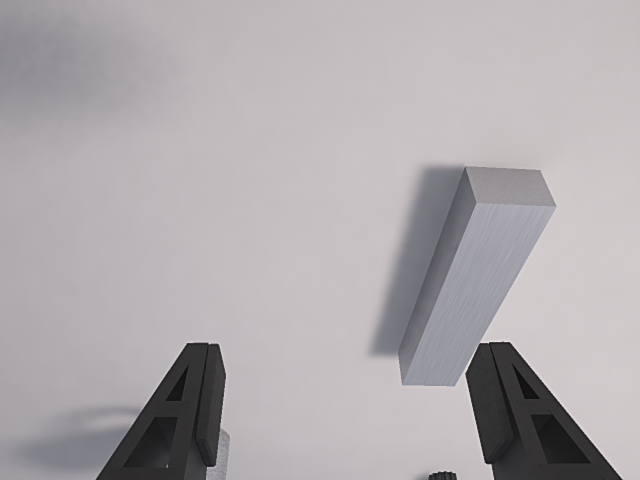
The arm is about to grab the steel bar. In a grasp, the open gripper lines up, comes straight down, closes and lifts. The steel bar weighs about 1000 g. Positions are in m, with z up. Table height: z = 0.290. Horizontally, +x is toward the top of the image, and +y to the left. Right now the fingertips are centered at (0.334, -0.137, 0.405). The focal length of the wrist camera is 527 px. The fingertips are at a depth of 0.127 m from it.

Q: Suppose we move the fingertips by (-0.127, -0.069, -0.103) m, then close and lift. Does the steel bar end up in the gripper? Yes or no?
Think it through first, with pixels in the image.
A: Open fingertips: (399, 307) and (507, 307)
Their height above the table: 0.012 m
Way in: clear.
The fingers overlap it by 0.011 m from their tips.
Width at the pads: 0.034 m
Once gripped, the pads press on it head-on.
Weight: about 1000 g
Center of mass: (458, 296), 0.010 m horizontally from the middle of where it's gripped
The pads can hold that.
Answer: Yes

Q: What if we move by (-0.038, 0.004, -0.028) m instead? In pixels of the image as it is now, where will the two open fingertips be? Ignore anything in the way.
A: (235, 340) and (417, 339)

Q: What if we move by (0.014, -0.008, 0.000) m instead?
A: (250, 325) and (520, 324)

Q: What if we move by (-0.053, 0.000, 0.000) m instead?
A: (246, 444) and (435, 443)

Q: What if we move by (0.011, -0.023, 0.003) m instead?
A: (317, 343) and (585, 342)

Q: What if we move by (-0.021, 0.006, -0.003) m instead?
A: (212, 388) and (430, 387)

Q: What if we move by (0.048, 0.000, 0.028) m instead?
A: (152, 366) and (588, 364)

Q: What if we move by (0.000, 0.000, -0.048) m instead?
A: (240, 216) and (438, 216)
